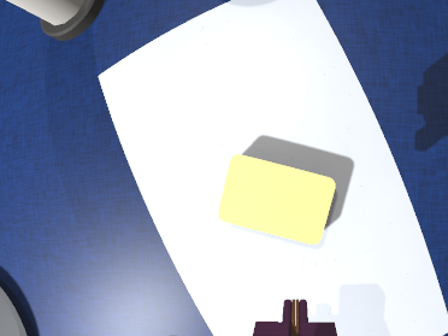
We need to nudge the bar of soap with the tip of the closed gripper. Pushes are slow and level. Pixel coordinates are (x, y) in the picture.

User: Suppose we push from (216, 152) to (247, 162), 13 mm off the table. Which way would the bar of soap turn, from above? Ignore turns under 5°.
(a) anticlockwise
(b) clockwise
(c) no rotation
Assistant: b
